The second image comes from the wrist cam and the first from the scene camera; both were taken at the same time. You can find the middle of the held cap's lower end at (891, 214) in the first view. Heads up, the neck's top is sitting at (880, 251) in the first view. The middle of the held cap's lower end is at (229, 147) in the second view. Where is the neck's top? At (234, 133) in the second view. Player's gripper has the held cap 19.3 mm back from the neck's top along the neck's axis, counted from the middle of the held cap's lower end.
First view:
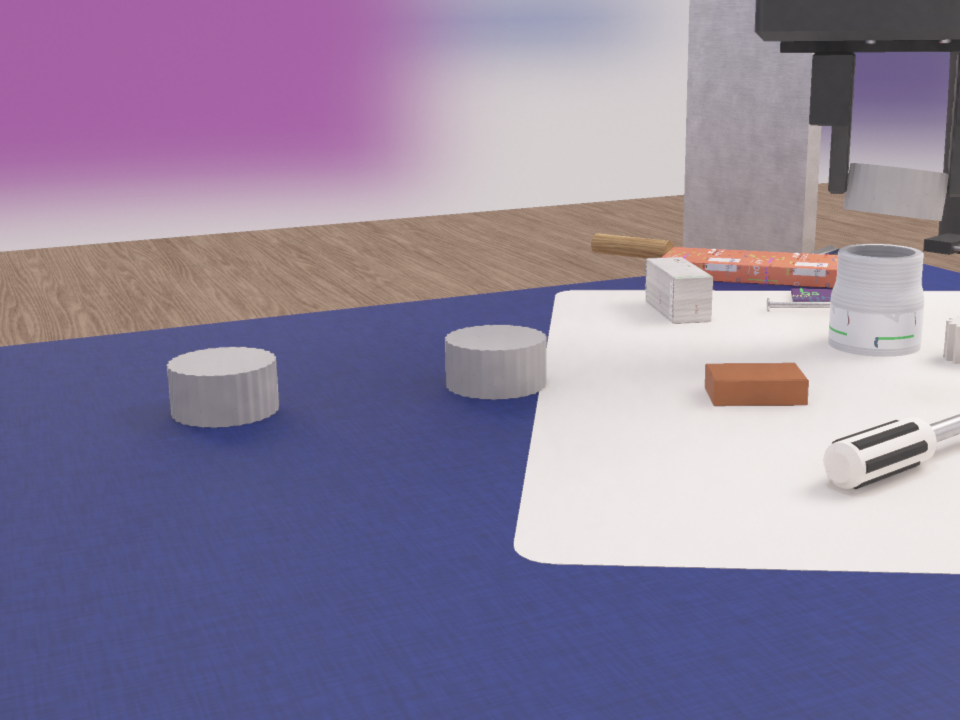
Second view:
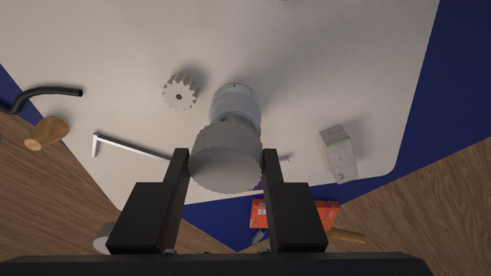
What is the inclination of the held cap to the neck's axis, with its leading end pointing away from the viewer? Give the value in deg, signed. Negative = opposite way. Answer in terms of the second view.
-8.5
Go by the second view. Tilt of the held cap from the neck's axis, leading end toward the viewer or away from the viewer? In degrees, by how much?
Toward, 8.5 degrees
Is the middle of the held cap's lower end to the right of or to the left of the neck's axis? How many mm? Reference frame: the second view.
Left, 4.1 mm
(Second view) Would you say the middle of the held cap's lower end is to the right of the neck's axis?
No
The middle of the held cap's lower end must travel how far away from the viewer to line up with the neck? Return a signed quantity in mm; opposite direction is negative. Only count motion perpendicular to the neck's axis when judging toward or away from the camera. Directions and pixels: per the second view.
+0.7
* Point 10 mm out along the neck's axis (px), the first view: (881, 232)
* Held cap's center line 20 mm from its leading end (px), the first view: (898, 175)
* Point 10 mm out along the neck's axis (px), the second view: (234, 141)
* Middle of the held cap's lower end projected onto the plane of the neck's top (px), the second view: (229, 132)
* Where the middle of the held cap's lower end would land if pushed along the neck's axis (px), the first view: (888, 251)
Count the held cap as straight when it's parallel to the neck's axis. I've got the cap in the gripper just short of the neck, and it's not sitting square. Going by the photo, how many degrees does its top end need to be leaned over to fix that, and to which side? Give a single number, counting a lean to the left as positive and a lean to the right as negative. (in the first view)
5.5°
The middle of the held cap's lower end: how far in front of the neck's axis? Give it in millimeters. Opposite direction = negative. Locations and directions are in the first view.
+0.8
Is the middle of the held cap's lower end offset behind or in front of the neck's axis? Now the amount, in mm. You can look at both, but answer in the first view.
In front, 0.8 mm
